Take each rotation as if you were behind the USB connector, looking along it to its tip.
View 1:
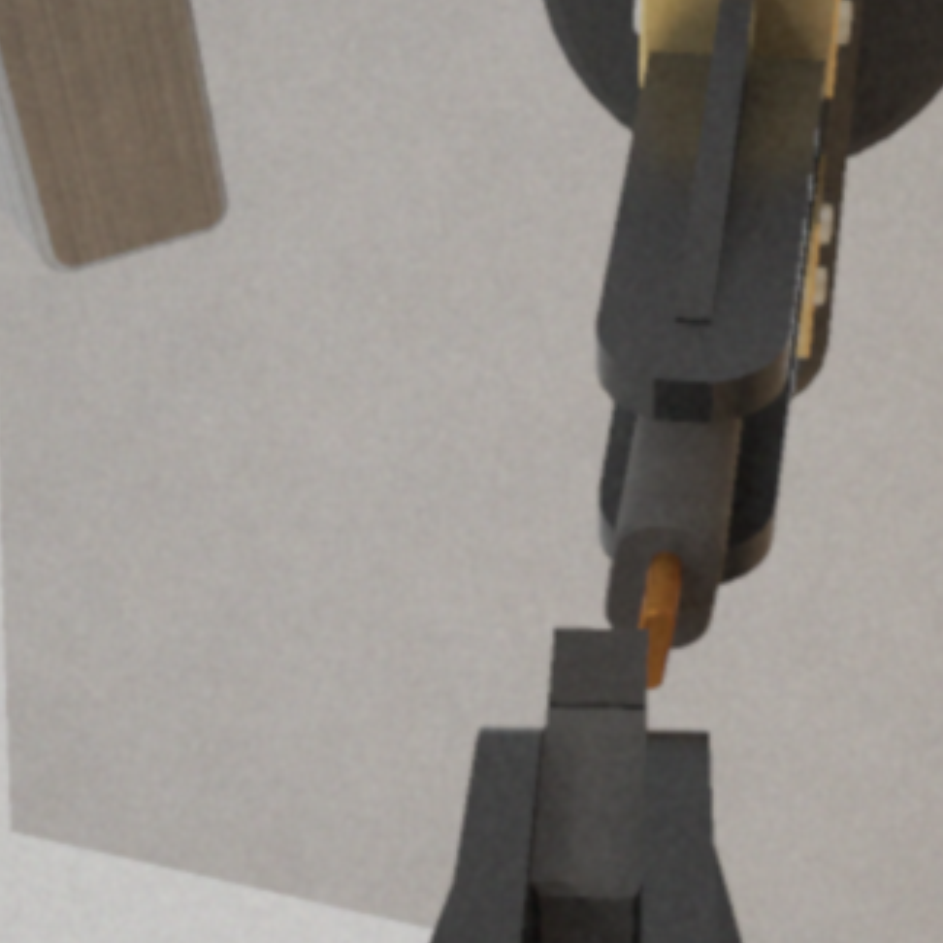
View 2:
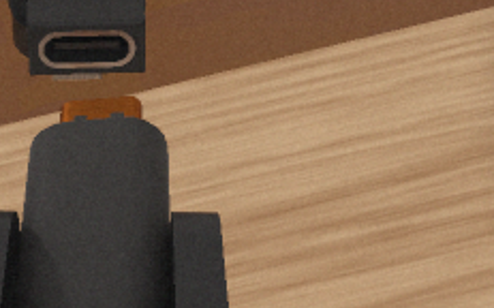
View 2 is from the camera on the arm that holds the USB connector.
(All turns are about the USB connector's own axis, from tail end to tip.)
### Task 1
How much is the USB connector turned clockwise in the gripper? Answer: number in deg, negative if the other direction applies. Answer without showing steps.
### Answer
-7
